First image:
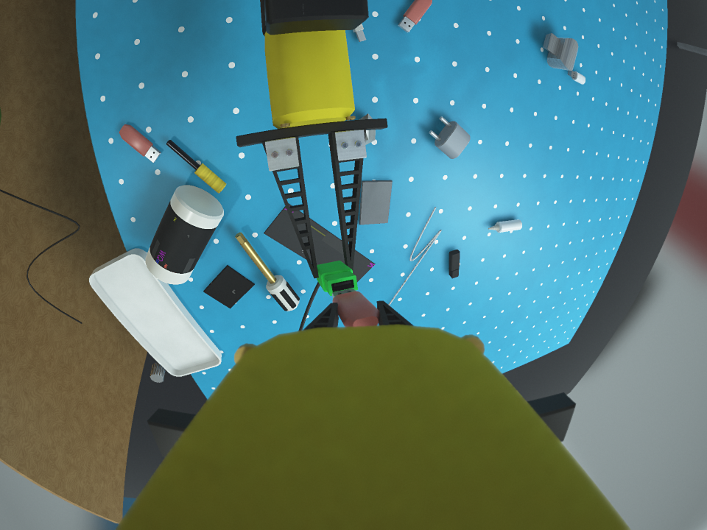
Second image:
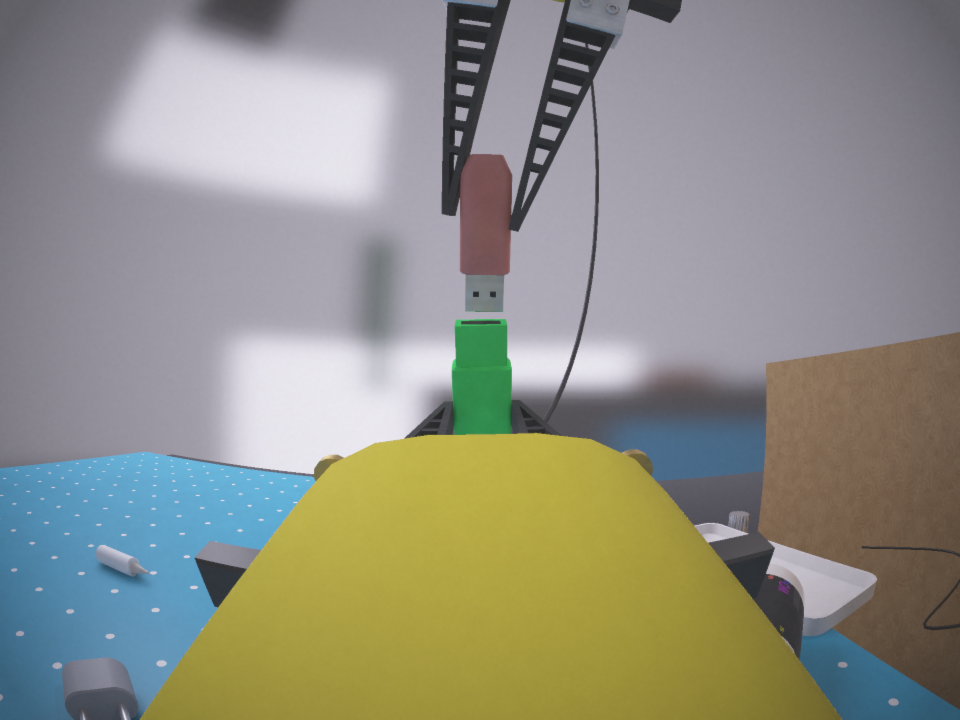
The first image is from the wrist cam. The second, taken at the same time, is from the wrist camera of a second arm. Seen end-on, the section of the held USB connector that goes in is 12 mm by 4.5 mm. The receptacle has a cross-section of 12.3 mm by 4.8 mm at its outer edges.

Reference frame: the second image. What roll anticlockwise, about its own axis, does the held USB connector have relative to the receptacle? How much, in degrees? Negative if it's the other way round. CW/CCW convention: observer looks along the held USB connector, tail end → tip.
0

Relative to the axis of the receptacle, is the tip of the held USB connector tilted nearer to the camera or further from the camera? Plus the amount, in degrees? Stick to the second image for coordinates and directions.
further, 2°

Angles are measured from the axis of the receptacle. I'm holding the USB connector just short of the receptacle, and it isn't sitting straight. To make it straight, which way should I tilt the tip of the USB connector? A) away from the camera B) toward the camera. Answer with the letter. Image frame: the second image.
B

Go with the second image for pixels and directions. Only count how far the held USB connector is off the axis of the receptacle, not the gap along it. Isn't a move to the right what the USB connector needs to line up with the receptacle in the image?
No

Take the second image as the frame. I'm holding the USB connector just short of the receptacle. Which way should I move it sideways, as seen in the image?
Left.

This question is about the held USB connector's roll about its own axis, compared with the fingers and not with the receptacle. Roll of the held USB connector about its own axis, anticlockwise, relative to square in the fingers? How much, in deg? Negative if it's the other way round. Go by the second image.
7

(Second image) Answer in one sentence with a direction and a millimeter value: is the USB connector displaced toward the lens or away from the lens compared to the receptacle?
It is displaced 3.9 mm away from the lens.

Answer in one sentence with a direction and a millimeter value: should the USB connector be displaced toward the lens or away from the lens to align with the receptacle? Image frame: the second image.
It should be displaced 3.9 mm toward the lens.

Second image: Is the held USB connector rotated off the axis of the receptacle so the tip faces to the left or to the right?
left

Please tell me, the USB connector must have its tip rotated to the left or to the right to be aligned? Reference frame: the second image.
To the right.
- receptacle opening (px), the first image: [342, 285]
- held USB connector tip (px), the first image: [343, 294]
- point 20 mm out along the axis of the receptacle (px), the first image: [351, 295]
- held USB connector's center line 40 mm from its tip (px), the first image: [360, 316]
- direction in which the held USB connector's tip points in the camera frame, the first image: [-0.21, -0.14, 0.97]
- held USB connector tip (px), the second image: [484, 310]
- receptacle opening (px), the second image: [480, 322]
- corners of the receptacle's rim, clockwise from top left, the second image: [461, 320], [500, 320], [501, 324], [460, 324]
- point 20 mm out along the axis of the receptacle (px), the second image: [479, 258]
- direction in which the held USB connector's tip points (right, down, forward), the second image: [-0.01, 0.93, 0.36]
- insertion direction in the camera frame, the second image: [0.02, 0.94, 0.33]
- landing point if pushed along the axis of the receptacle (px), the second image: [484, 319]
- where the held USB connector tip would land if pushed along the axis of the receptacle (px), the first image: [342, 292]

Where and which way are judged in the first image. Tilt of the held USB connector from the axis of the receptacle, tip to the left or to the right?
right

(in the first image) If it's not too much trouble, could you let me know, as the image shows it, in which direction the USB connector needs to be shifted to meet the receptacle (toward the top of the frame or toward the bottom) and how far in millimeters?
Toward the top of the frame, 4.0 mm

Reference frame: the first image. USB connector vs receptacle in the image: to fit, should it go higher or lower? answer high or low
high

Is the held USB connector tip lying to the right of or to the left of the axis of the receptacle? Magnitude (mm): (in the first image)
left, 0.5 mm
